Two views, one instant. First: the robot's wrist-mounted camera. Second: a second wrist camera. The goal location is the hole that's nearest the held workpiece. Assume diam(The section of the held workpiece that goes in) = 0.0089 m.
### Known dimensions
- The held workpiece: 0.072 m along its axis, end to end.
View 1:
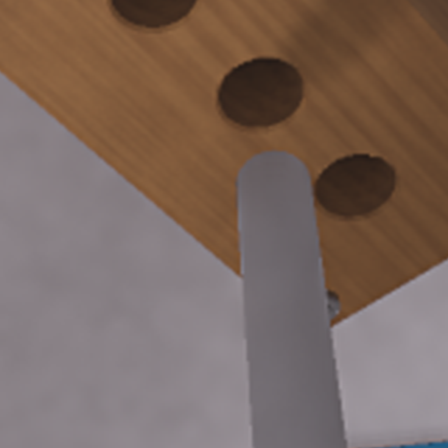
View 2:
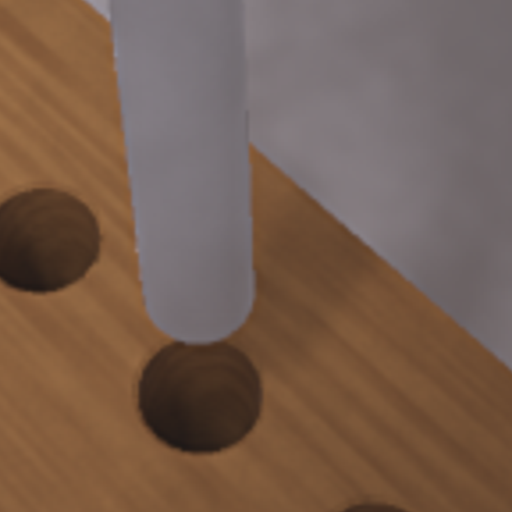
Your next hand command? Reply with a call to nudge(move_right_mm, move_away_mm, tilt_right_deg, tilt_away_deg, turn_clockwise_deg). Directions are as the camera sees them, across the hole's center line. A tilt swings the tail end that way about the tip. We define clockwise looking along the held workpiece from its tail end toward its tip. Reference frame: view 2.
nudge(0.5, -0.2, 4, -5, 0)
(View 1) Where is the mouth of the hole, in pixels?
[261, 95]
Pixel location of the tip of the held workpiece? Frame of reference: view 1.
[272, 178]
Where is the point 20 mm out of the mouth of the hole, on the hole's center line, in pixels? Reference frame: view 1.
[279, 196]
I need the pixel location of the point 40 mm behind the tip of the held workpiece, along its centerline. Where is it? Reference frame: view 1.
[295, 406]
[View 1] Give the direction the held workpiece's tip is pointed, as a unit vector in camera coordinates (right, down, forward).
[0.06, -0.65, 0.76]
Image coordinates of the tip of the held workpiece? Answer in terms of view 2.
[199, 300]
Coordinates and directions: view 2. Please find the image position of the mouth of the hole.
[200, 391]
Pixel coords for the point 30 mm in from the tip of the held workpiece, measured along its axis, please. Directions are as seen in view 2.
[180, 60]
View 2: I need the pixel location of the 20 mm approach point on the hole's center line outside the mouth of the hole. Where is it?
[206, 285]
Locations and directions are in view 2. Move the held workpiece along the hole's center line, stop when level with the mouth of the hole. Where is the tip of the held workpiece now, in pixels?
[194, 389]
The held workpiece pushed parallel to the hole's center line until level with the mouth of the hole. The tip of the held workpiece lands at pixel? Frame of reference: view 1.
[258, 94]
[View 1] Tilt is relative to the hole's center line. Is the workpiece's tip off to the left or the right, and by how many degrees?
The right, 2°
